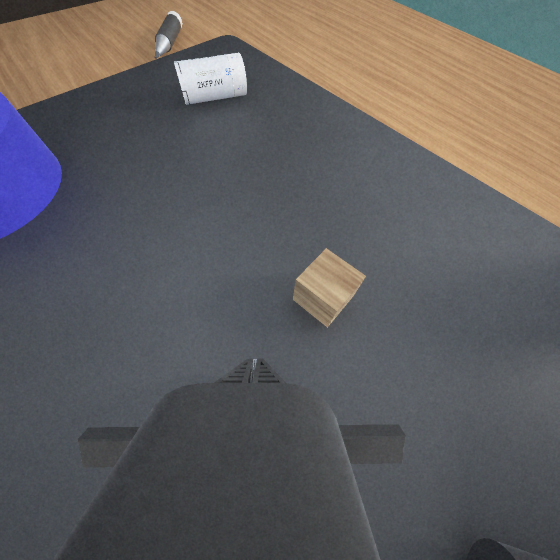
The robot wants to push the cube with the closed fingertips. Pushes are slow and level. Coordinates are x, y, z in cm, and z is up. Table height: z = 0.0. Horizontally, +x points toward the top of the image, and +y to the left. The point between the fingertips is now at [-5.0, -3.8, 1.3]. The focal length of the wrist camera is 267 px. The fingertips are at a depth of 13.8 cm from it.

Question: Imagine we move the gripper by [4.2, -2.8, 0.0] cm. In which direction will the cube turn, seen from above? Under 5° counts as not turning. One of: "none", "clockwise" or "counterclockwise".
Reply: clockwise
